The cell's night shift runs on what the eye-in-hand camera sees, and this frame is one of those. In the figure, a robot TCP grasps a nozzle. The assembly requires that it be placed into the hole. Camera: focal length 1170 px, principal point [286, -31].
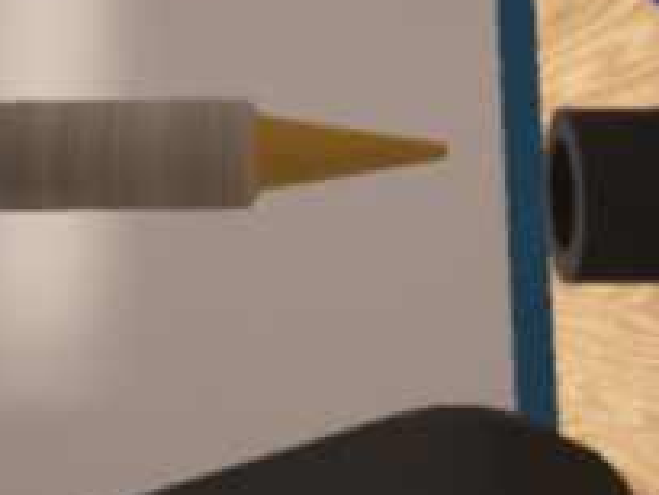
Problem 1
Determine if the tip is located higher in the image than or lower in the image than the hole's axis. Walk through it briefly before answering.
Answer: Tip at [446, 151], hole at [561, 195]
Gap along the axis ≈ 10.1 mm
Pushed straight in, it lands at [560, 151]
Its miss has a component of 43.8 px toward the top of the picture
Scale that way ≈ 11.5 px/mm
Offset = 43.8 / 11.5 = 3.8 mm
Final answer: Higher
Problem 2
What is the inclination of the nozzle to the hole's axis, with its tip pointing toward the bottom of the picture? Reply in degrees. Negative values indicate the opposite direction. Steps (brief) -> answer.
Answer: Tip at [446, 151]
30 mm back along its center line: [107, 154]
If it were straight, that would be at [107, 151]
The difference has a component of 3.4 px toward the bottom of the picture
At about 11.42 px/mm, that's 3.4 / 11.42 = 0.3 mm
Its back end leans asin(0.3 / 30) = 1° that way, so its tip points toward the top of the picture
Final answer: -1
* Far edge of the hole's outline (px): [548, 194]
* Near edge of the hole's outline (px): [575, 196]
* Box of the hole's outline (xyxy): [548, 138, 575, 253]
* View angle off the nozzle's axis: 83°
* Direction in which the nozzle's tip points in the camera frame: [1.00, -0.01, -0.01]
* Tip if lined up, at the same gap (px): [447, 195]
